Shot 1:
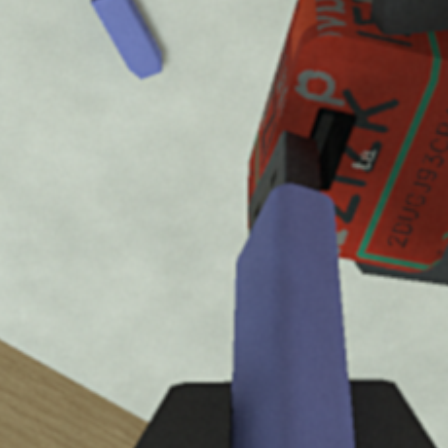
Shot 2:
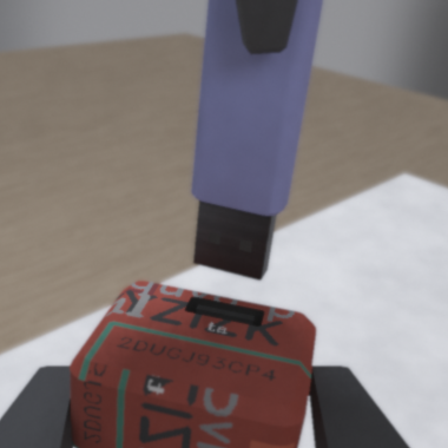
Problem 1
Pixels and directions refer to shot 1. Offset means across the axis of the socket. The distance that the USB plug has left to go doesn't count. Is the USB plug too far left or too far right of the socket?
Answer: left

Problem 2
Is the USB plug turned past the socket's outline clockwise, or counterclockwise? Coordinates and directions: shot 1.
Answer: clockwise

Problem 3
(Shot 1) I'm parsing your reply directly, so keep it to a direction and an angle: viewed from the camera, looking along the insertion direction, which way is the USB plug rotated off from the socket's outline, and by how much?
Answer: clockwise 7°

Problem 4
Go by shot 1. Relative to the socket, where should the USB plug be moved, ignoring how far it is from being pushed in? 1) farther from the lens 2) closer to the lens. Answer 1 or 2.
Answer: 1
